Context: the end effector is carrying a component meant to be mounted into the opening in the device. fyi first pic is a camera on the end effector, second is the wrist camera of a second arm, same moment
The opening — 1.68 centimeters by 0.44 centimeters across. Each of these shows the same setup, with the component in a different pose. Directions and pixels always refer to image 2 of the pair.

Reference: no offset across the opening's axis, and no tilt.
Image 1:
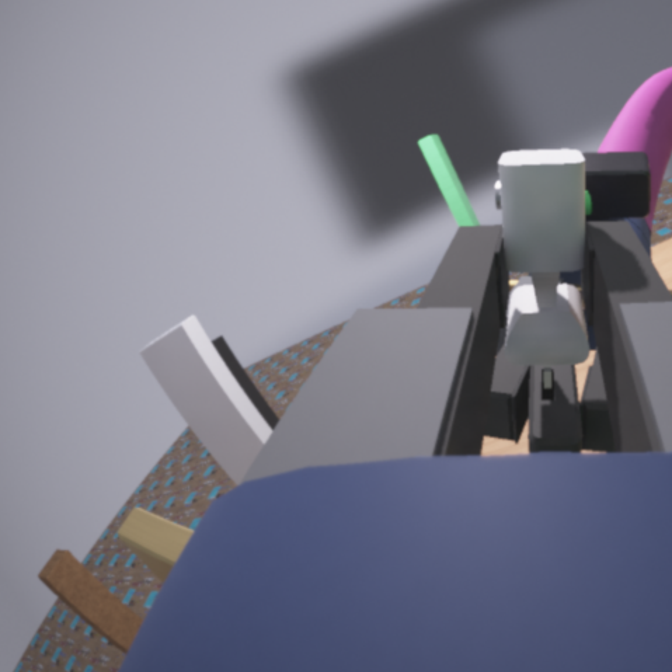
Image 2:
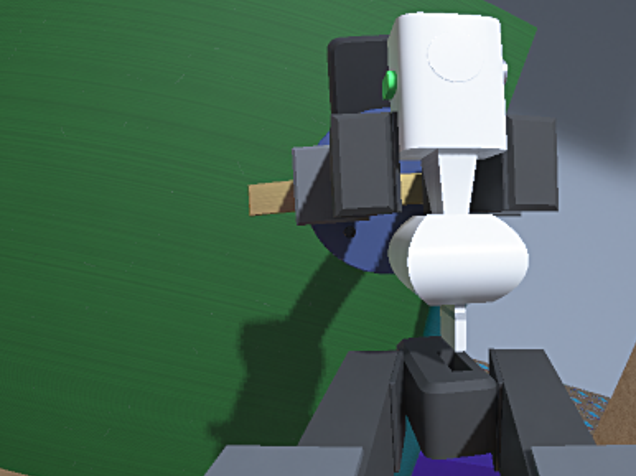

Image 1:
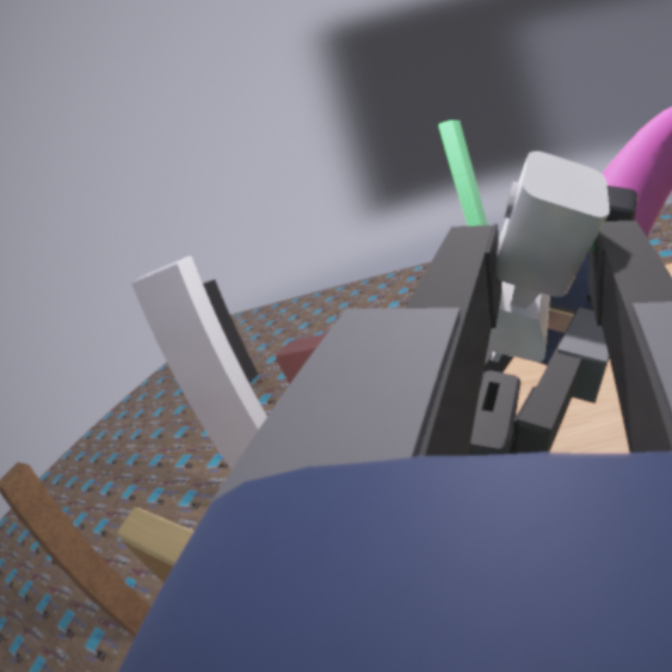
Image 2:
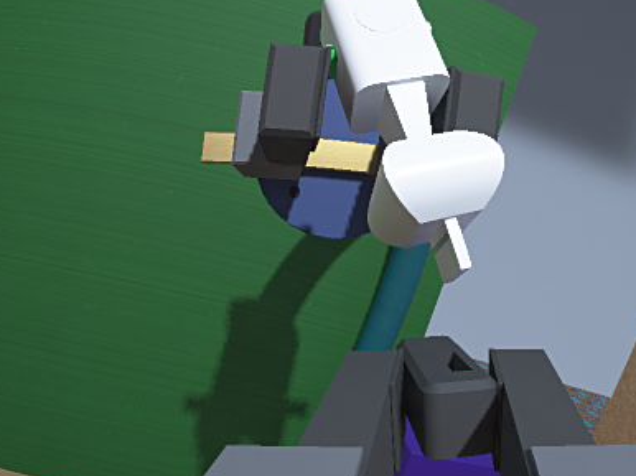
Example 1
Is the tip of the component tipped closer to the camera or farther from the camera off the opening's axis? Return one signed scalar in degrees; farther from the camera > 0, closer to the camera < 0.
-15
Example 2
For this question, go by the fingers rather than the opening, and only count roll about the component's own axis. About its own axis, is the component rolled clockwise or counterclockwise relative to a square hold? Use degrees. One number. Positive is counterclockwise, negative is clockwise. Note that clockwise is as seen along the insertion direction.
-5
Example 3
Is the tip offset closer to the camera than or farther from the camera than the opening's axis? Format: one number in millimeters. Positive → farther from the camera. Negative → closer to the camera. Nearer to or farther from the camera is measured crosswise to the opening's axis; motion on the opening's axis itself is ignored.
-4.8
